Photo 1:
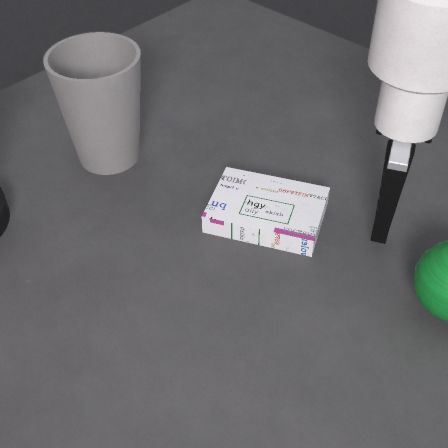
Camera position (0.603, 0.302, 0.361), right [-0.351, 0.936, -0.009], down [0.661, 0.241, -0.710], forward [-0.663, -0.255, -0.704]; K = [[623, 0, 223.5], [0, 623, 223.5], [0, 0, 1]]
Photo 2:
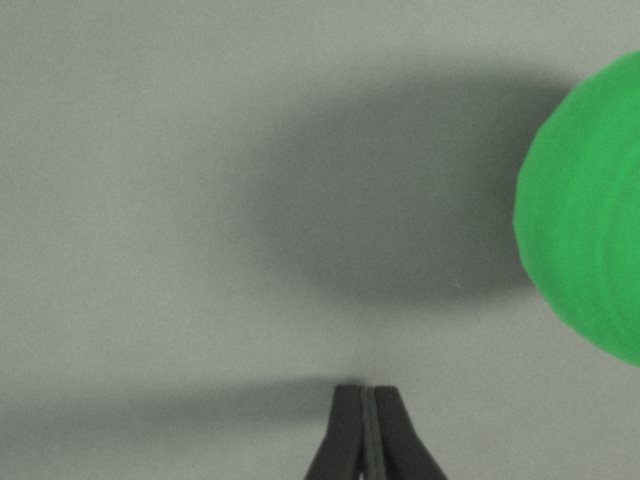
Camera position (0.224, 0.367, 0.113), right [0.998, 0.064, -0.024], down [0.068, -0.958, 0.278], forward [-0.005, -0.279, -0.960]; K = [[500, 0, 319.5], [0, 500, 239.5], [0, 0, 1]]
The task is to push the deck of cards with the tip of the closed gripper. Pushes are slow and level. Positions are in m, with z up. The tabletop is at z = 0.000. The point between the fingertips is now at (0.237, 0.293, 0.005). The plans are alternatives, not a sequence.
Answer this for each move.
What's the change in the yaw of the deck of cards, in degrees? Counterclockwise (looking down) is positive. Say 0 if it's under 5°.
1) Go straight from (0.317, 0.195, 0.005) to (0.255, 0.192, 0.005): -11
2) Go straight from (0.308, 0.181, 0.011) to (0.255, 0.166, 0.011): -28
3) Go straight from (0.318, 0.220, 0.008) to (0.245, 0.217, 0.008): 23
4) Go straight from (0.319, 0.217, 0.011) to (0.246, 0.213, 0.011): 16
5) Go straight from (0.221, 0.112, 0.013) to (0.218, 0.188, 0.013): -18
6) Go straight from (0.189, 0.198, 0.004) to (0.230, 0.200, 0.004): 0
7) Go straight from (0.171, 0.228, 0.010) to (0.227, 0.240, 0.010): -23
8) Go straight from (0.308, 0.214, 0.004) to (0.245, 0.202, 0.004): 0
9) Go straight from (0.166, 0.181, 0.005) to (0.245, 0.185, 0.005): 29
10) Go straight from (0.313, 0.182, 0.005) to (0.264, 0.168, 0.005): -21
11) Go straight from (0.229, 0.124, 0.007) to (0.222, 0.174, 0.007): -10
